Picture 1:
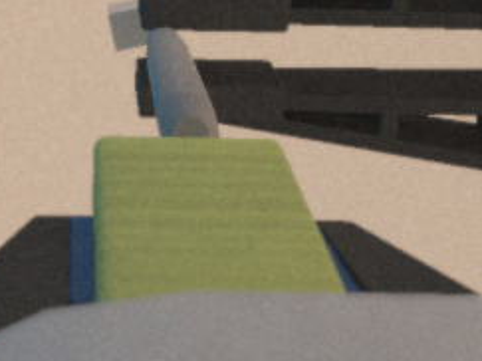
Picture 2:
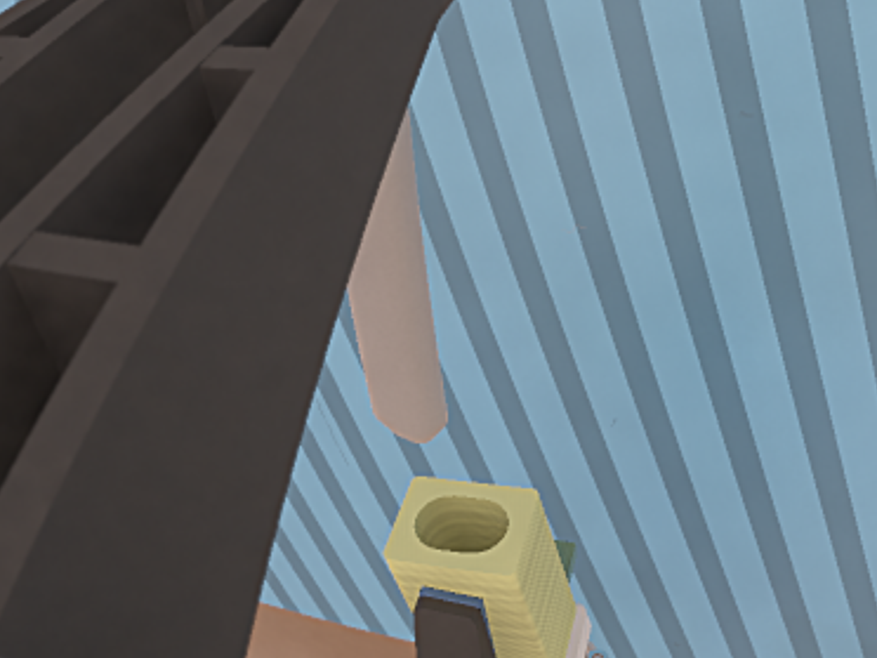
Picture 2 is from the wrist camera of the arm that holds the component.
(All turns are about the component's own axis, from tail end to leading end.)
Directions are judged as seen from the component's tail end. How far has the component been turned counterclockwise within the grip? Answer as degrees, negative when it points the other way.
-14
